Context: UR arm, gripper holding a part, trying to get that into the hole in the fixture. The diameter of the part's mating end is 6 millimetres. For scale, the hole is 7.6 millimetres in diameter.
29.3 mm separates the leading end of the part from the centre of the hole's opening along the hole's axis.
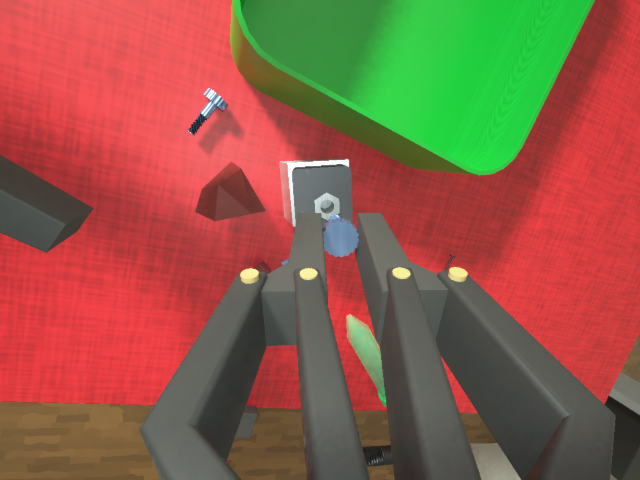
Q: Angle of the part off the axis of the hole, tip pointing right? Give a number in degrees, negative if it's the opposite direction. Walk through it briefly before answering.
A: Tip at (334, 220)
20 mm back along its center line: (338, 233)
If it were straight, that would be at (340, 231)
The difference has a component of 1.7 px left
At about 2.49 px/mm, that's 1.7 / 2.49 = 0.7 mm
Its tail end leans asin(0.7 / 20) = 2° that way, so its tip points right
Answer: 2

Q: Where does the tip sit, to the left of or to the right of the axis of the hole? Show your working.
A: Tip at (334, 220), hole at (327, 206)
Gap along the axis ≈ 29.3 mm
Pushed straight in, it lands at (328, 209)
Its miss has a component of 1.6 px right
Scale that way ≈ 1.84 px/mm
Offset = 1.6 / 1.84 = 0.9 mm
Answer: Right

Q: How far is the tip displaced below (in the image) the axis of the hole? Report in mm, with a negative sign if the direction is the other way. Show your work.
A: Tip at (334, 220), hole at (327, 206)
Gap along the axis ≈ 29.3 mm
Pushed straight in, it lands at (328, 209)
Its miss has a component of 2.4 px toward the bottom of the picture
Scale that way ≈ 1.82 px/mm
Offset = 2.4 / 1.82 = 1.3 mm
Answer: 1.3
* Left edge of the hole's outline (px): (320, 206)
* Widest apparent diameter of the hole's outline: 14 px
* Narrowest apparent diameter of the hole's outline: 14 px
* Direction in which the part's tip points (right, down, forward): [-0.04, -0.33, 0.94]
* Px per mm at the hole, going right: 1.8
